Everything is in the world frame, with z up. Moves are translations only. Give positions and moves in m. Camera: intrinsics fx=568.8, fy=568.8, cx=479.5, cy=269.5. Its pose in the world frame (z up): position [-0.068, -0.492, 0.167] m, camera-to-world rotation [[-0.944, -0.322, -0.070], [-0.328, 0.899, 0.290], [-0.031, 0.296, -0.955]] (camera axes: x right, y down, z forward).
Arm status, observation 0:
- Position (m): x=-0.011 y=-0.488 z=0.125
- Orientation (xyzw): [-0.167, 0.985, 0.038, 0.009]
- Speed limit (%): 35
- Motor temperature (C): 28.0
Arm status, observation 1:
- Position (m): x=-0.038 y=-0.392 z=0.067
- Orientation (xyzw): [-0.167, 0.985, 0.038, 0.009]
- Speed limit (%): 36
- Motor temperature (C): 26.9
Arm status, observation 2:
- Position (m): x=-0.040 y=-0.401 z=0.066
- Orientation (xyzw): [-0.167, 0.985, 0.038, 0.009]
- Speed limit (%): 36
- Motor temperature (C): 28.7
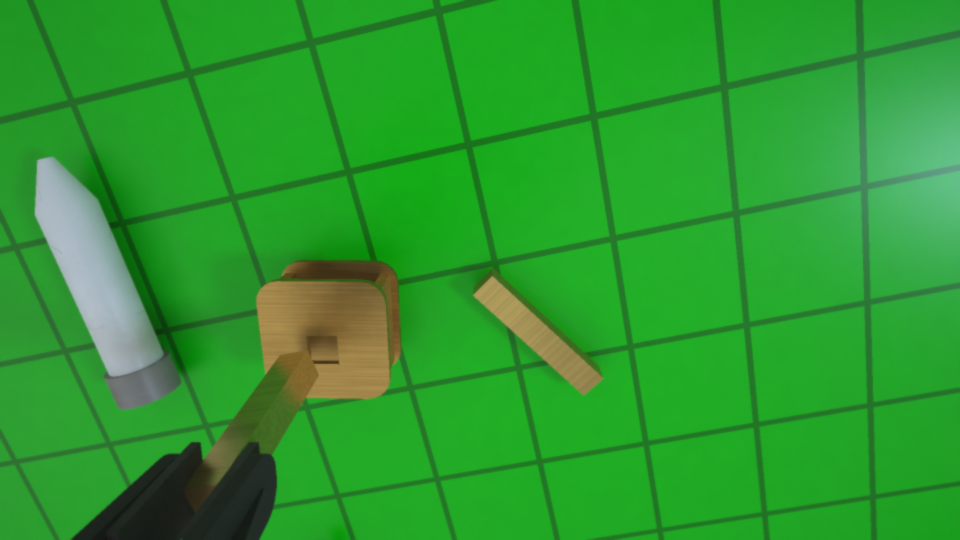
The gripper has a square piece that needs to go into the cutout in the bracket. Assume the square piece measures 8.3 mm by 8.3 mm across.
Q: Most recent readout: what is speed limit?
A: 36%
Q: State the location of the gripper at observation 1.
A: x=-0.038 y=-0.392 z=0.067
